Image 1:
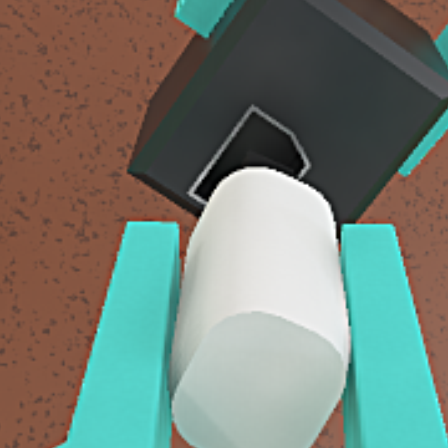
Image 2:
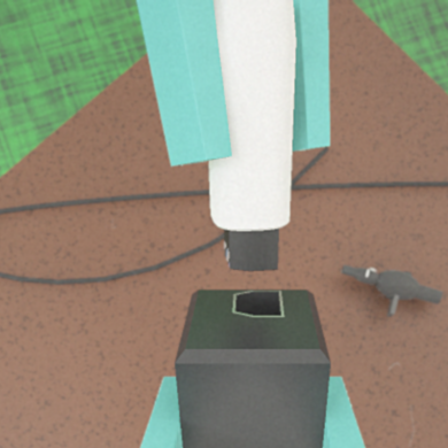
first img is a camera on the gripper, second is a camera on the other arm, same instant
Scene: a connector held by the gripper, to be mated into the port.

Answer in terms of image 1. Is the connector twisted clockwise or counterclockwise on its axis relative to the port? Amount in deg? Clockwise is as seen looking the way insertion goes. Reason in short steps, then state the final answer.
Across its tip, its midline runs from (225, 195) to (295, 227)
Matched to the port, that would run from (228, 190) to (291, 232)
So it's rolled about 9° counterclockwise
Final answer: Counterclockwise, 9 degrees
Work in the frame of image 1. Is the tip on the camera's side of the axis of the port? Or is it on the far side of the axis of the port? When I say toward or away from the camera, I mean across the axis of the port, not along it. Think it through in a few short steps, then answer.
Image 1: tip at (260, 212), port at (253, 172)
Image 2: tip at (249, 261), port at (257, 303)
Let g be the gap along the axis, d the offset away from image 1's camera, and s the offset to the right in image 1
s ≈ 1.1 mm
In image 1 it looks 5.4 mm out along the axis: 0.34 g + 0.94 d - 0.01 s = 5.4
In image 2 it looks 9.9 mm out along the axis: 0.92 g + 0.32 d - 0.22 s = 9.9
Solving: g = 10.3 mm, d = 2.0 mm
Final answer: Far side
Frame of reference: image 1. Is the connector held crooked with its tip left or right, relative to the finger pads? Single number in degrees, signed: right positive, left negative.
0
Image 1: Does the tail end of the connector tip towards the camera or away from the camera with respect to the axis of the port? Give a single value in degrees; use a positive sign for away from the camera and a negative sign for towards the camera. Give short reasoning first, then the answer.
Tip at (260, 212)
30 mm back along its center line: (259, 308)
If it were straight, that would be at (259, 308)
The difference has a component of 0.3 px away from the camera
At about 7.72 px/mm, that's 0.3 / 7.72 = 0.0 mm
Its tail end leans asin(0.0 / 30) = 0° that way
Final answer: 0
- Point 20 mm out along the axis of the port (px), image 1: (252, 224)
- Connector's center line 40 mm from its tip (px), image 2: (248, 60)
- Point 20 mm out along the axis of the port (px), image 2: (258, 220)
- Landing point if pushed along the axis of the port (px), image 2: (249, 301)
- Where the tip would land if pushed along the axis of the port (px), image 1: (260, 186)
